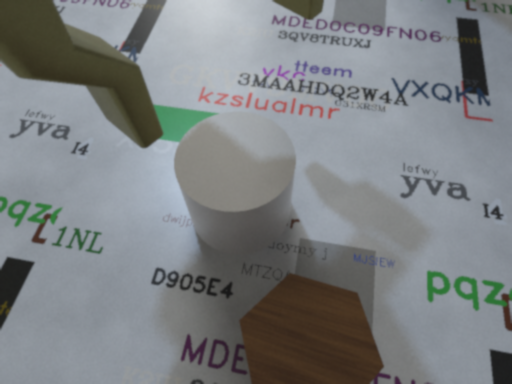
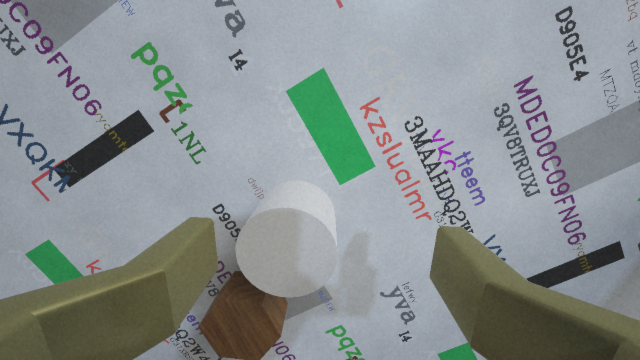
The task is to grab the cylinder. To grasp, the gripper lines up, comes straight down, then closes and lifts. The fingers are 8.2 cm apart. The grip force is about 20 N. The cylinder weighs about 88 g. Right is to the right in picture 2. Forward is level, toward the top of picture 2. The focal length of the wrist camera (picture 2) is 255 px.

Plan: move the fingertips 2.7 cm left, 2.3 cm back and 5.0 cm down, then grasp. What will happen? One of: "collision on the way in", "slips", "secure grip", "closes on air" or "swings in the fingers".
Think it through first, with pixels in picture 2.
Open fingertips: [211, 234] and [348, 239]
Their height above the table: 2.4 cm
Way in: clear.
The fingers overlap it by 2.2 cm from their tips.
Width at the pads: 5.1 cm
Once gripped, the pads press on it head-on.
Weight: about 88 g
Center of mass: [292, 233], 0.2 cm horizontally from the middle of where it's gripped
The pads can hold that.
Answer: secure grip

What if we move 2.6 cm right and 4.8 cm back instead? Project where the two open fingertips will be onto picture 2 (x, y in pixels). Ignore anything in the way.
[288, 345] and [480, 354]
